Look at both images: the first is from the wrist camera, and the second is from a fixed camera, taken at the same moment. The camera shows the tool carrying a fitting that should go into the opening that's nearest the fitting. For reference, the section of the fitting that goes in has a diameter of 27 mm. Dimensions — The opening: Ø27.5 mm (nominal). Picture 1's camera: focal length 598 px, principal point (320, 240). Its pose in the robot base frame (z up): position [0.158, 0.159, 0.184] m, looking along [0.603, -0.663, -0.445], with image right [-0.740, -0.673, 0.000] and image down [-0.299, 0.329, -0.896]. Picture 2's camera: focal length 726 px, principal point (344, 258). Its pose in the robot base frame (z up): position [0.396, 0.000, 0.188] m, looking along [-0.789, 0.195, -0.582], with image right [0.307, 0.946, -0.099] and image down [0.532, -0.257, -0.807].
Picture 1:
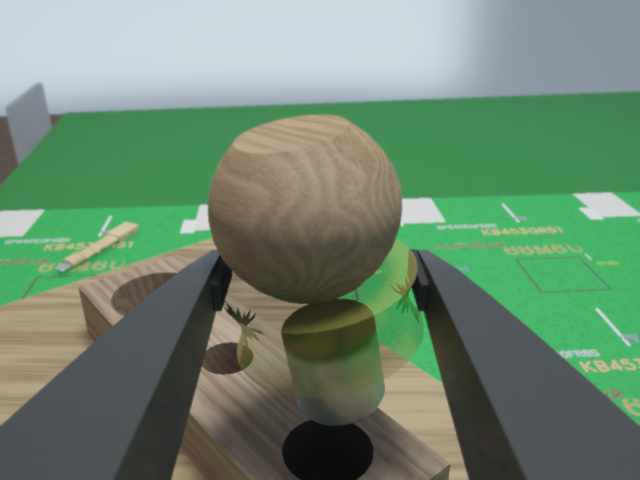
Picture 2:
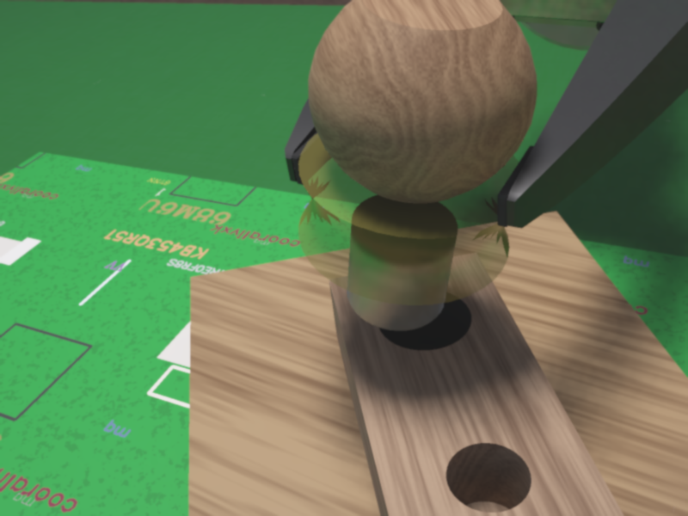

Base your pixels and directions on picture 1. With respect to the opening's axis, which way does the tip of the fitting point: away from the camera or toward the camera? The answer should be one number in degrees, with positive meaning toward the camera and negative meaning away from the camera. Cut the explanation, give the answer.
-0.4

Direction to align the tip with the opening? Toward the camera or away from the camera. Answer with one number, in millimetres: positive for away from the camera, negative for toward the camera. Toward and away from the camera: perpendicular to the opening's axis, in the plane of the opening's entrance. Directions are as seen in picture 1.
-9.1

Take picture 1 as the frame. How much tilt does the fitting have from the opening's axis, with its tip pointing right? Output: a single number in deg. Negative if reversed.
9.4

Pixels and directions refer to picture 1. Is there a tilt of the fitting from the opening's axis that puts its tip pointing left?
No

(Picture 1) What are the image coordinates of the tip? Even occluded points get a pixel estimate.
(341, 394)

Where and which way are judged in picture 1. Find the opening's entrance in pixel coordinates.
(327, 449)

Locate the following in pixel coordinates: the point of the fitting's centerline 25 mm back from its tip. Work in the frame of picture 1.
(328, 327)

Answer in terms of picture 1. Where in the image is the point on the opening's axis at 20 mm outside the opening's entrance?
(328, 397)

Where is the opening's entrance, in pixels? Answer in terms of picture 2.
(424, 318)

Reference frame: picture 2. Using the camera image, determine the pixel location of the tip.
(395, 297)

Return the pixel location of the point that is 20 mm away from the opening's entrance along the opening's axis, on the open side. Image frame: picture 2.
(421, 263)

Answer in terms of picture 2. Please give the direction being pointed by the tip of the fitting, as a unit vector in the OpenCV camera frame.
[-0.04, 0.76, 0.65]

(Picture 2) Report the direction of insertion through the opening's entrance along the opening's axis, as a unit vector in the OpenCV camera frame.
[0.10, 0.81, 0.58]

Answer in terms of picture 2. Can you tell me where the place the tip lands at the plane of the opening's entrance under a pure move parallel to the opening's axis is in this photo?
(398, 333)

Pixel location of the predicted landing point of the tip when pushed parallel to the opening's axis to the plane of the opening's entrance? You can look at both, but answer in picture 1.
(340, 428)

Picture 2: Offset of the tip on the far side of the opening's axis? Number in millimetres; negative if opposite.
-6.1

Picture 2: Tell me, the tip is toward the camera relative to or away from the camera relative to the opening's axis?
Toward
